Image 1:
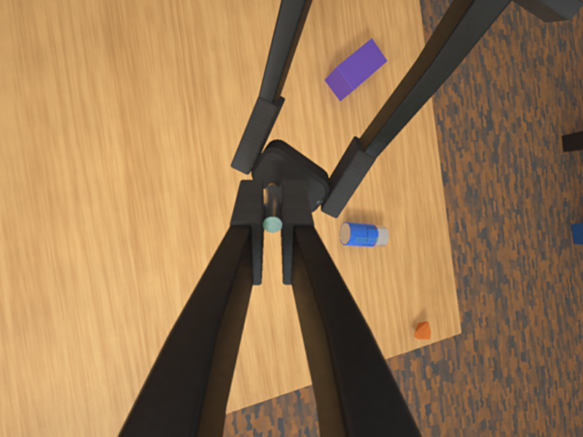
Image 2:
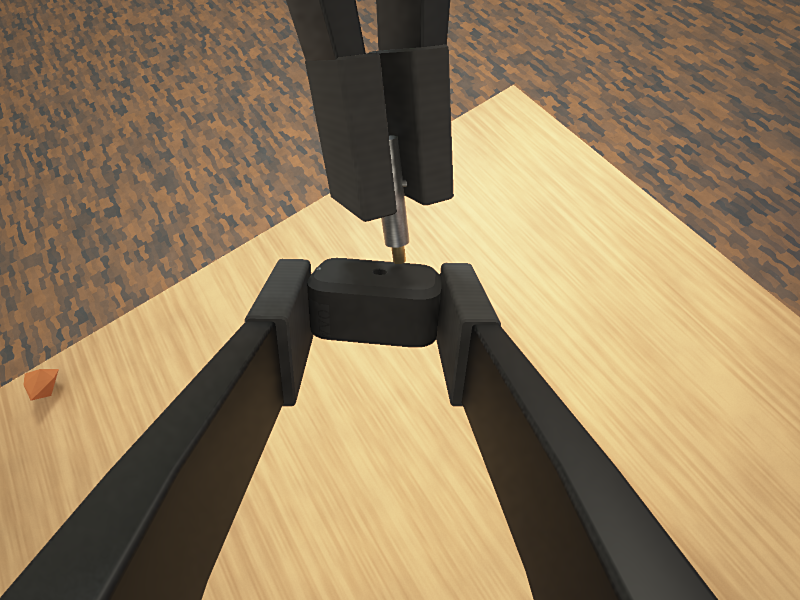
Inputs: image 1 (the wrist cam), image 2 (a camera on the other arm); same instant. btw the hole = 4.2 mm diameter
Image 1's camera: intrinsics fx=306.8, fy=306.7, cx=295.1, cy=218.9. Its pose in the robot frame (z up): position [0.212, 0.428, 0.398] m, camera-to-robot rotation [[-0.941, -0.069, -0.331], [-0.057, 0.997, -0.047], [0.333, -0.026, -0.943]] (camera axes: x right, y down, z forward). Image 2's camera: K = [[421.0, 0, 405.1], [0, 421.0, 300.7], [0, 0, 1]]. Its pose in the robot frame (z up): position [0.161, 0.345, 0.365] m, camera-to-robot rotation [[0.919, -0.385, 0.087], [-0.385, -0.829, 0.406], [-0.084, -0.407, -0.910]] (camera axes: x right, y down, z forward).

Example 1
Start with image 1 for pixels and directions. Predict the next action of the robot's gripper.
Tilt the gripped component's tail end 9.2° to the left, pivoting on its leading end. Shift the gripped component 6.3 mm to the right and 2.9 mm toward the viewer. Then push it straight in.

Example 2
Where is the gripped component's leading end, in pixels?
(272, 186)

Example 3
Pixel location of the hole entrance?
(287, 184)

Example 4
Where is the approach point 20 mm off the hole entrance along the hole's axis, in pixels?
(281, 201)

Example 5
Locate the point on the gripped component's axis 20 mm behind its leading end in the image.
(272, 206)

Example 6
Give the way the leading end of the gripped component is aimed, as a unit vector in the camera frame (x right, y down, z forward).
[-0.07, -0.52, 0.85]

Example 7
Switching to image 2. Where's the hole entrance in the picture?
(379, 271)

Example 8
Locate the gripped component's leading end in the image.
(399, 261)

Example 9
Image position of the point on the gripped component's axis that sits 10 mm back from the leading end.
(395, 229)

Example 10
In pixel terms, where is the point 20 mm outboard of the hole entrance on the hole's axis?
(381, 203)

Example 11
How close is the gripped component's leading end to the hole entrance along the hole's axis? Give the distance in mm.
1.7 mm

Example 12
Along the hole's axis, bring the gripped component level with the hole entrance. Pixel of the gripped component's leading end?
(399, 266)

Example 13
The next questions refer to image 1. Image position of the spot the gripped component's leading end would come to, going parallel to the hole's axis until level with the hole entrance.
(273, 185)

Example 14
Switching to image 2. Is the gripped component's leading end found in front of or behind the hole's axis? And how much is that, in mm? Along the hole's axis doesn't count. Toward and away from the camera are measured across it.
3.9 mm behind
